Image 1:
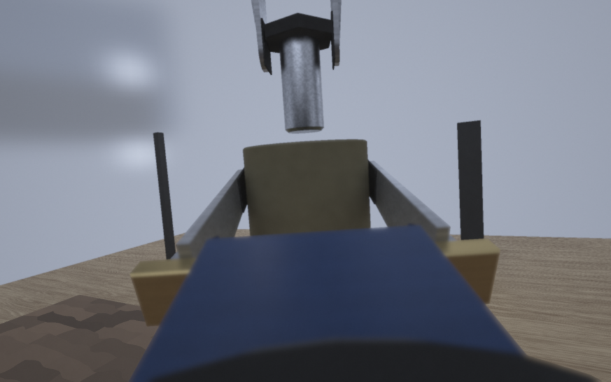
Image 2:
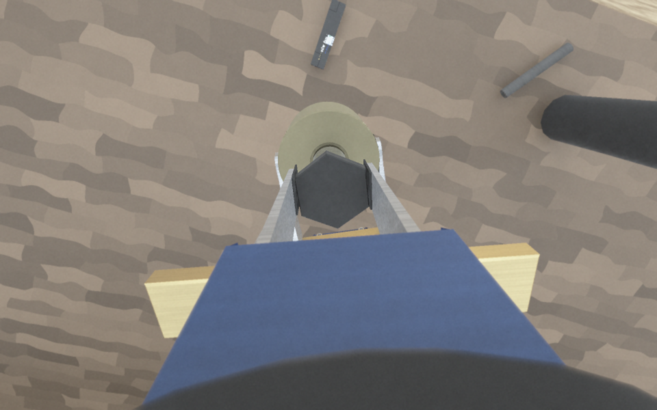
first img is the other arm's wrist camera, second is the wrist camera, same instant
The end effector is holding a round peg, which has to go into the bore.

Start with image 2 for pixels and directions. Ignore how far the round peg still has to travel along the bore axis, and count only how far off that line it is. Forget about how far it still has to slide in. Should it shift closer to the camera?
No

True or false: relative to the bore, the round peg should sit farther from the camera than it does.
True
